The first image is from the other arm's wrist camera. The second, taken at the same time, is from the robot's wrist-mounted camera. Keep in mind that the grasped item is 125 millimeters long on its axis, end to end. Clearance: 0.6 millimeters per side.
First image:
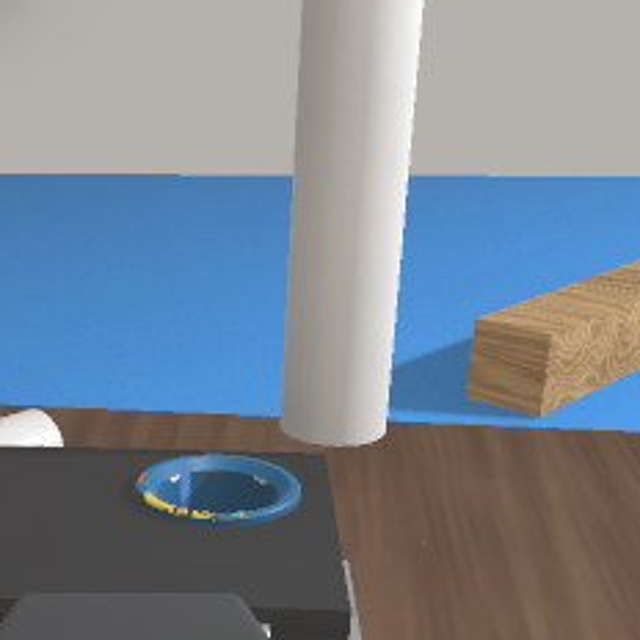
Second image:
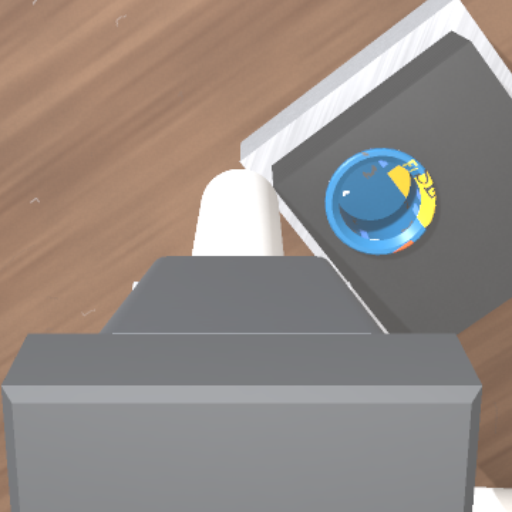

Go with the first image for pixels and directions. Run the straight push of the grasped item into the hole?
Not yet. Shift the grasped item 19 mm left and 28 mm toward the camera. Then guide it straight in.

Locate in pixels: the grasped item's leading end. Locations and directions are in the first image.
(332, 427)

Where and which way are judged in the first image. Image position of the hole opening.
(217, 483)

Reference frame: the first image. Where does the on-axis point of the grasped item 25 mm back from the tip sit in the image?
(342, 290)

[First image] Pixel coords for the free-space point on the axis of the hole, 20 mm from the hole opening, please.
(221, 364)

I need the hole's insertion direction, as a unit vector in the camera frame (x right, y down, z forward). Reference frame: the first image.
[0.00, 0.91, 0.42]

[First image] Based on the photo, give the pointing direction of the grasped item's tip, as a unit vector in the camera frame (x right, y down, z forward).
[0.00, 0.91, 0.42]

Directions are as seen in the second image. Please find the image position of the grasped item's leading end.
(239, 206)

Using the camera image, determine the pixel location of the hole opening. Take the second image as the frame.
(380, 203)

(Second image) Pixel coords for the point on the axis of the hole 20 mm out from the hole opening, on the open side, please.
(392, 228)

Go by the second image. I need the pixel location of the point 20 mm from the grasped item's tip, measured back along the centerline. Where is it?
(238, 231)

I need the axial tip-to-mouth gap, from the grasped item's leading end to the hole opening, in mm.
0 mm

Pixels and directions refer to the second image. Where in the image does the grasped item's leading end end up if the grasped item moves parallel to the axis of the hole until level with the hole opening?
(239, 206)

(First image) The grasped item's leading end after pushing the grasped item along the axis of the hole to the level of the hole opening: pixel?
(332, 428)

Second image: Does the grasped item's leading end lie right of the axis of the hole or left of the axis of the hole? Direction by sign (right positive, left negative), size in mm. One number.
-33

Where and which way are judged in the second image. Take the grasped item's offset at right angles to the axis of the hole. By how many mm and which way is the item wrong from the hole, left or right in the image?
33 mm left

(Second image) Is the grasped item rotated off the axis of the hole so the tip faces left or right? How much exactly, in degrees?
0°
